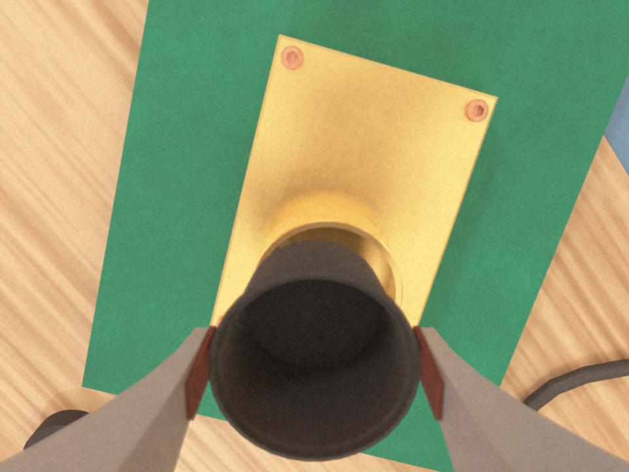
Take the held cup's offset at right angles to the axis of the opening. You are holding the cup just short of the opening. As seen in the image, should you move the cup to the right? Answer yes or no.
Yes
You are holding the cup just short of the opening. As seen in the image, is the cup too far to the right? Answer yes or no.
No
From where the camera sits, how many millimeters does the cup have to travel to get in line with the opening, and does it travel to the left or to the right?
4 mm, to the right
